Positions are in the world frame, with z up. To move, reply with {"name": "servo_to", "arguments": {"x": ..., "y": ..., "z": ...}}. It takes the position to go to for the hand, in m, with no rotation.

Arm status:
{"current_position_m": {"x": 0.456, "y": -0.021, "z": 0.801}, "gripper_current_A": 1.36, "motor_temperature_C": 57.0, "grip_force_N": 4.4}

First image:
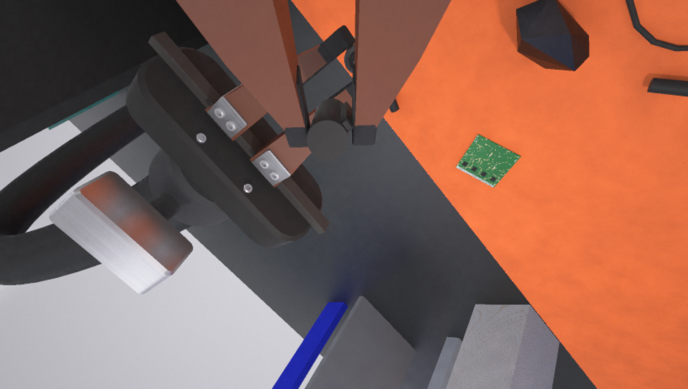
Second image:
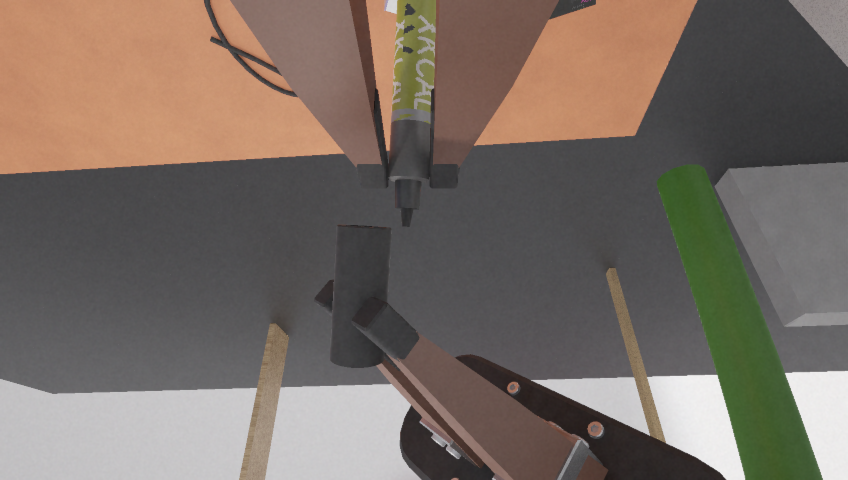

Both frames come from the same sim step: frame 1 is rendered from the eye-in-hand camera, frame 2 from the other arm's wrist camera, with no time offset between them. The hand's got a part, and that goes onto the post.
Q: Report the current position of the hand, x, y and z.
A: {"x": 0.456, "y": -0.021, "z": 0.801}
